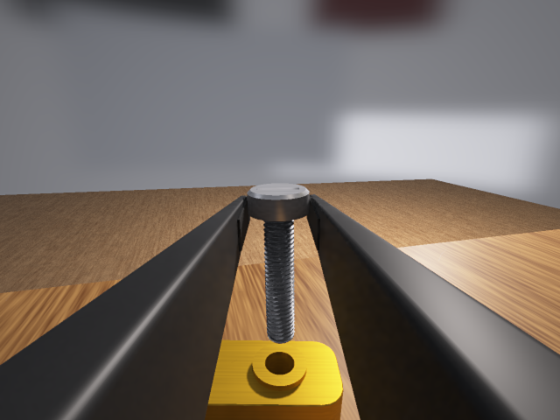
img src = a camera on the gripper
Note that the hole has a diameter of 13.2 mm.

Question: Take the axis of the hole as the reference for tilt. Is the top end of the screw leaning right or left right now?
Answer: Left

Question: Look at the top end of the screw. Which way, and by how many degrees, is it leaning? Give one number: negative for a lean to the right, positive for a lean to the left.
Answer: +2.1°
